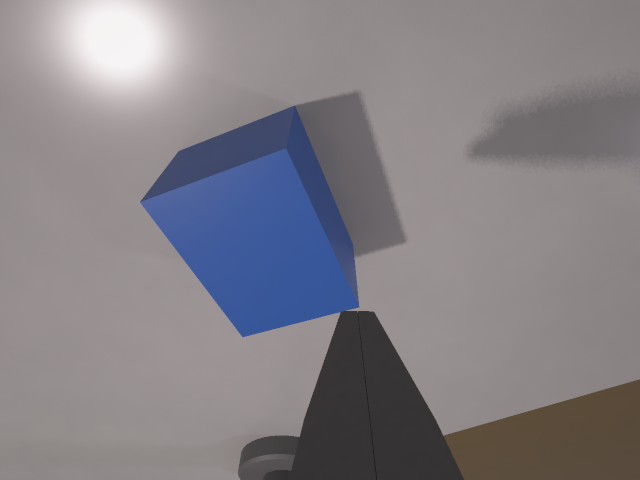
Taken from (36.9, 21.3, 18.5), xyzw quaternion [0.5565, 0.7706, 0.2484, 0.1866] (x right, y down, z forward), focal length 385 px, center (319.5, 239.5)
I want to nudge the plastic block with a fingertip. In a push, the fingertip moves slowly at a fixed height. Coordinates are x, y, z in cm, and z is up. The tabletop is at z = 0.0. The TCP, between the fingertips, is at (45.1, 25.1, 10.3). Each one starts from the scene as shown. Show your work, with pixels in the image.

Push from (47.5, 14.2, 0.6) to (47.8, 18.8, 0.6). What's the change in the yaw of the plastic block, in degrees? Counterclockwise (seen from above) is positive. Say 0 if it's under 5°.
Center of mass: (267, 227)
Path: (122, 152) to (214, 184)
Looking along the push, its line passes 0.2 cm left of the center of mass.
The fingertip meets that side 43° from head-on, so it slides along it, and the force ends up left of the center of mass.
That turns it clockwise.
Answer: -19

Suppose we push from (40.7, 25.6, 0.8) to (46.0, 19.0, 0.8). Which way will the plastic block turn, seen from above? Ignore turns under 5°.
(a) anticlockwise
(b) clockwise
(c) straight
Center of mass: (267, 227)
Path: (389, 94) to (222, 157)
Looking along the push, its line passes 3.6 cm right of the center of mass.
Pushing on the right turns it counterclockwise.
Answer: a

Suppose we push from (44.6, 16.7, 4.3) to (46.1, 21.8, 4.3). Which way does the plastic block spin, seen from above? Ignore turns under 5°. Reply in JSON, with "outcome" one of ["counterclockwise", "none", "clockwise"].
Center of mass: (267, 227)
Path: (150, 145) to (269, 211)
Looking along the push, its line passes 1.9 cm left of the center of mass.
Pushing on the left turns it clockwise.
Answer: {"outcome": "clockwise"}
